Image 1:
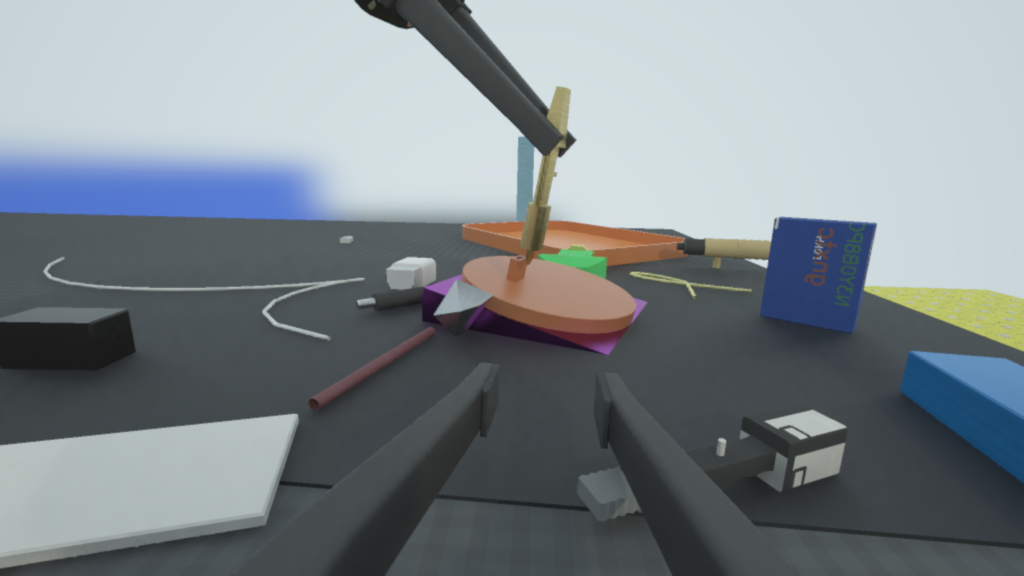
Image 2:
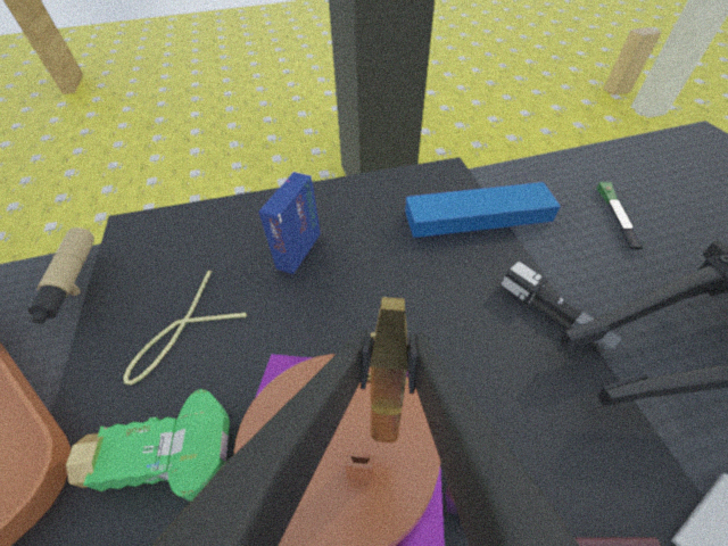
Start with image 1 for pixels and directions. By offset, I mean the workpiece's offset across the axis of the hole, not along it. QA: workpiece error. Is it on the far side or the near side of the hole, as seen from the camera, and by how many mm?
Near side, 13.6 mm
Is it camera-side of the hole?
Yes.
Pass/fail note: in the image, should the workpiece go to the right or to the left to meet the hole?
To the left
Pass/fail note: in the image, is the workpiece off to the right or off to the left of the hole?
Off to the right
